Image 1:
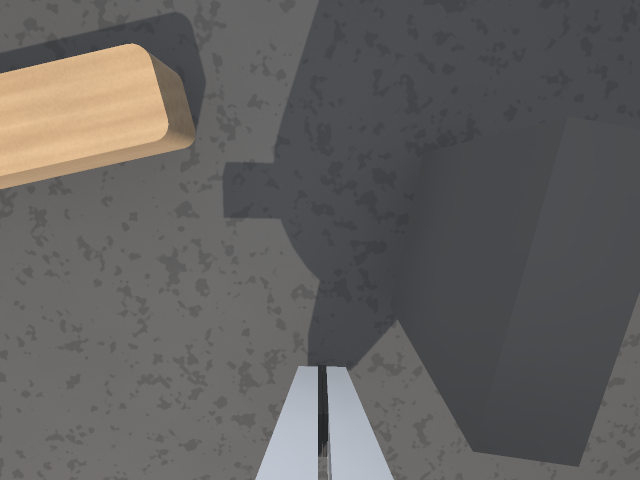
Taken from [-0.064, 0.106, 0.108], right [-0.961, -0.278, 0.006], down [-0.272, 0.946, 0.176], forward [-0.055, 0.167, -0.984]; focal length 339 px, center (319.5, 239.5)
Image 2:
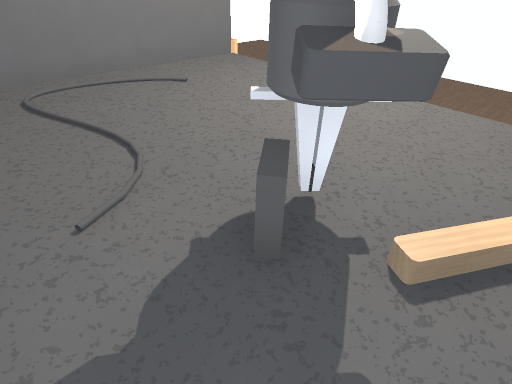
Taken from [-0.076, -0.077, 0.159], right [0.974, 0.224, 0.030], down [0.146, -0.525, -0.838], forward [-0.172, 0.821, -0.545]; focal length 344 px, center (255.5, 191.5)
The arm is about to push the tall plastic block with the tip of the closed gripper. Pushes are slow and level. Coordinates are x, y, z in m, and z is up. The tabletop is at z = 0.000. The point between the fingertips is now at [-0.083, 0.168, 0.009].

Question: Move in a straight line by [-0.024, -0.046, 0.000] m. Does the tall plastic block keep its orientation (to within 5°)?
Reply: No

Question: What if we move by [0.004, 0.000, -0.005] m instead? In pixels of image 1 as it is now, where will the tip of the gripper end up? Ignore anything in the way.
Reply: [310, 370]

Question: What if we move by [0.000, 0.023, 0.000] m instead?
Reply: [302, 442]
